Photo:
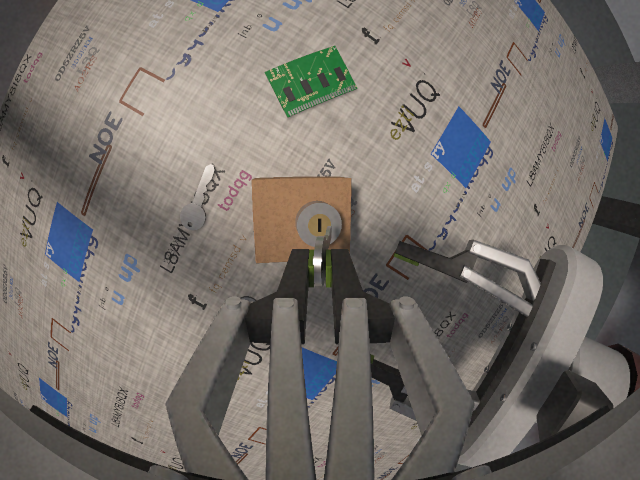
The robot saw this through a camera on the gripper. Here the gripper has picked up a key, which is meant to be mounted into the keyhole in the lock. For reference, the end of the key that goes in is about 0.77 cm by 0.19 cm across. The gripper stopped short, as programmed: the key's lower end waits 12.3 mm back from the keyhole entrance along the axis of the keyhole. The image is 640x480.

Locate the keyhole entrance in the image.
(319, 225)

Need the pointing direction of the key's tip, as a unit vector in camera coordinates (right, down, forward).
[0.13, -0.34, 0.93]

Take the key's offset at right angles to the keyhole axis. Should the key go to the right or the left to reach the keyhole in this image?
The left

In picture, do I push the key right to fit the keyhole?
No

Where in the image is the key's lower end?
(330, 229)

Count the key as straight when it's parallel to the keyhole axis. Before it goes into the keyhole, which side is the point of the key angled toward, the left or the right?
It's angled toward the right.

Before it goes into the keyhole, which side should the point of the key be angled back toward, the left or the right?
It should be angled back toward the left.

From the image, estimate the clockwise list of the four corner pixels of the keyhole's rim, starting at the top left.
(317, 218), (321, 218), (321, 232), (317, 232)

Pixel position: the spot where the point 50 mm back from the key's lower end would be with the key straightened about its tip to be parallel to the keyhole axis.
(358, 258)

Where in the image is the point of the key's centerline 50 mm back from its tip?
(317, 270)

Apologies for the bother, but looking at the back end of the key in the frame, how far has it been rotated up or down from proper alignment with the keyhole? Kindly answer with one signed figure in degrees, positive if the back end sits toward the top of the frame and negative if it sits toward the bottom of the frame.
-5°

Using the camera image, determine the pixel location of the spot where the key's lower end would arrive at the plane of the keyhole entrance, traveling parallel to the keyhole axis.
(325, 225)

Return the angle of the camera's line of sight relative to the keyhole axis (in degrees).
15 degrees
